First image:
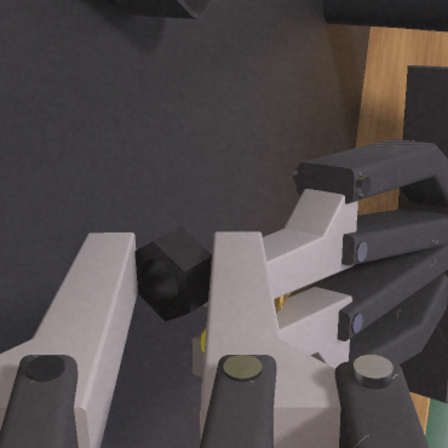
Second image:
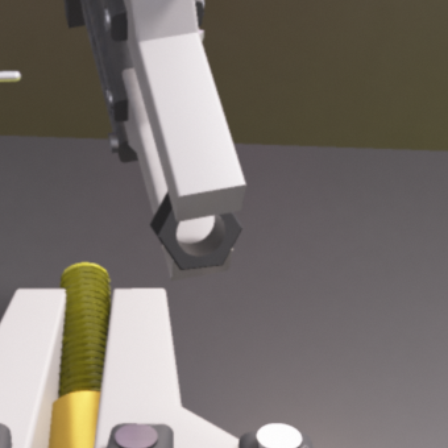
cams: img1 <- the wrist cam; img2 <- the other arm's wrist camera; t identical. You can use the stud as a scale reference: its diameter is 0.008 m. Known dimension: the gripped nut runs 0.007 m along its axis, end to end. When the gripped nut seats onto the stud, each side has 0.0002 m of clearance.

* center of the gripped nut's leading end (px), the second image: [201, 232]
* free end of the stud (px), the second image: [84, 279]
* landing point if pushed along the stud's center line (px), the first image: [210, 245]
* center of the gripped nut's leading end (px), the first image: [188, 265]
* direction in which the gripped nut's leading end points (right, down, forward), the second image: [0.17, 0.30, -0.94]
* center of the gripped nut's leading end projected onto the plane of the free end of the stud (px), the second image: [208, 278]
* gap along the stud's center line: 11 mm
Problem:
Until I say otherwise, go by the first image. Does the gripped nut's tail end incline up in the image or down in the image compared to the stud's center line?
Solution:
down
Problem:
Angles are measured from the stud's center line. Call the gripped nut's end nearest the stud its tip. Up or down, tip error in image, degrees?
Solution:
Up 9°
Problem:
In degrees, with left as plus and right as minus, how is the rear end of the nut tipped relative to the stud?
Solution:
+23°
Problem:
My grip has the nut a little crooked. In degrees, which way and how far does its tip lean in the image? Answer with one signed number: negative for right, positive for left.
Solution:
-23°
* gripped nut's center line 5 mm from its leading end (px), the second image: [193, 223]
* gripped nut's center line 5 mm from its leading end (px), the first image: [167, 278]
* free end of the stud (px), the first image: [218, 345]
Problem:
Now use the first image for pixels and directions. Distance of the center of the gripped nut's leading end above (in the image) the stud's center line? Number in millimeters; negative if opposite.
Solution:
20
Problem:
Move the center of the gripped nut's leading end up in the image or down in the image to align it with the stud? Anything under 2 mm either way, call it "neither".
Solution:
down
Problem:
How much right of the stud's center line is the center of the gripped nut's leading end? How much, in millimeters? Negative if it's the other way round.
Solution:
-2
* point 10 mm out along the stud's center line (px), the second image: [84, 236]
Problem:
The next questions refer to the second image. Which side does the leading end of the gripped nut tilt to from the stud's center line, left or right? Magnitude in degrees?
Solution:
right, 10°
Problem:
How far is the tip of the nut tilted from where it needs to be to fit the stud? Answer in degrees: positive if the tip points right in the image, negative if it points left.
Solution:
+10°
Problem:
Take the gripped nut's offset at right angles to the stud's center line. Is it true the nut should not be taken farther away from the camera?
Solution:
Yes
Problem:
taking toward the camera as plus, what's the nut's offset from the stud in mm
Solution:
-2 mm
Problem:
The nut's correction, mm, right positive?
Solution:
-19 mm
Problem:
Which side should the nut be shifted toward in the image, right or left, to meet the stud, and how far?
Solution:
Left, 19 mm
